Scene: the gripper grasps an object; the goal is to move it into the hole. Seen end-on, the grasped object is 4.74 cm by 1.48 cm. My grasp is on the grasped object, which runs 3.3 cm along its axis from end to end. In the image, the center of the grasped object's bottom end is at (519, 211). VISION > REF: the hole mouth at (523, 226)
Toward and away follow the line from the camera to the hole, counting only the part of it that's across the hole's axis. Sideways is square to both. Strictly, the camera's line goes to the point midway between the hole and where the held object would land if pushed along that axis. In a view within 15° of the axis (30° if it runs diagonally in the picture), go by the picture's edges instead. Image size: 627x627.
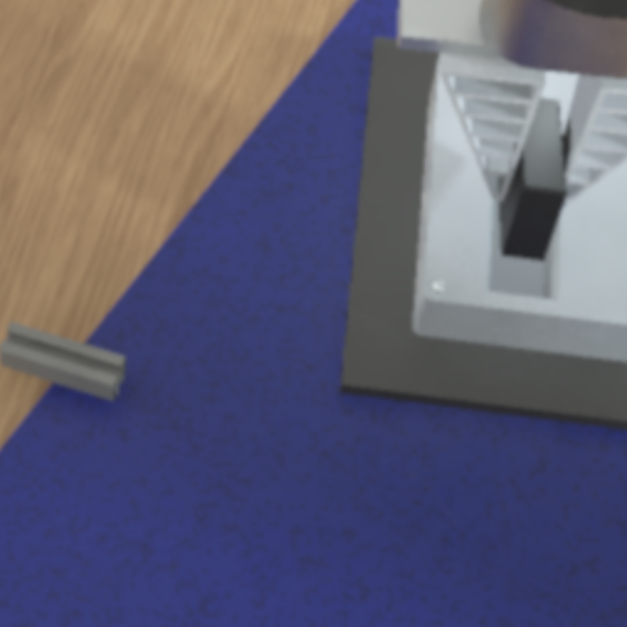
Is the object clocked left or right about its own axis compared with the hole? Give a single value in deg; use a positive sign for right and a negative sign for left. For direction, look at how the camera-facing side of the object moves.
1

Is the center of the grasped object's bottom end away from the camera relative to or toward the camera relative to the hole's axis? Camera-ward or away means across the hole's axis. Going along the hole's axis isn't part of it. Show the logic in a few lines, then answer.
Bottom at (519, 211), hole at (523, 226)
Gap along the axis ≈ 17.5 mm
Pushed straight in, it lands at (509, 238)
Its miss has a component of 15.5 px toward the camera
Scale that way ≈ 2.34 px/mm
Offset = 15.5 / 2.34 = 6.6 mm
Answer: toward

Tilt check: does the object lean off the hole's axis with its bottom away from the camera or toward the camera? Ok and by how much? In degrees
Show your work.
If it were straight, the object would be seen about 34° from end-on
It's seen about 48° from end-on
Its upper end leans 48 - 34 = 14° away from the camera, so its bottom points toward the camera
Answer: toward, 14°
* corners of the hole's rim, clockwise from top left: (495, 160), (555, 167), (552, 296), (489, 288)
